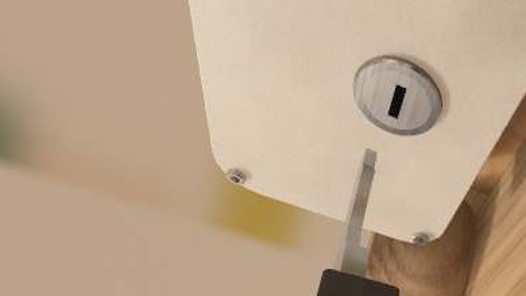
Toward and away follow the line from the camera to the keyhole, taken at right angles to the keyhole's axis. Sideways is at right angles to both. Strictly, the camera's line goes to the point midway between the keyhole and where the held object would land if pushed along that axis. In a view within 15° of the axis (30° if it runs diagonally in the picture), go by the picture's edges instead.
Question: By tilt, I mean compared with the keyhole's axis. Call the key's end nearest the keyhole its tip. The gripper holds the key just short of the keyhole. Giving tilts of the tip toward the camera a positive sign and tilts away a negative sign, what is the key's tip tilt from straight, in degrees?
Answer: -13°
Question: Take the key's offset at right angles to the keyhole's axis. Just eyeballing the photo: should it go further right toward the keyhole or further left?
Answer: It should go further right.
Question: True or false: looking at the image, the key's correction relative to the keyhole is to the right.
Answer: True
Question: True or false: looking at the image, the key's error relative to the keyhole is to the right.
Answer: False
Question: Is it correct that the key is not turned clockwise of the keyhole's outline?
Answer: No
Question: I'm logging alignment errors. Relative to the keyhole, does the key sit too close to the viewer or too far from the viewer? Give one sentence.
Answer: It sits too close to the viewer.
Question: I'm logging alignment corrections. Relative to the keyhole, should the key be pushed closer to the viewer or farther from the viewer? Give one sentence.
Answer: It should be pushed farther from the viewer.
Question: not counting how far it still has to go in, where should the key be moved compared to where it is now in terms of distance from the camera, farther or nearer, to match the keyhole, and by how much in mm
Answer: farther, 6 mm
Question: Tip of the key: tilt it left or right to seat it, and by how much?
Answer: Right by 2°
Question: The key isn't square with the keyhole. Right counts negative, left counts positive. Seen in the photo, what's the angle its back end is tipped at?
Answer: -2°
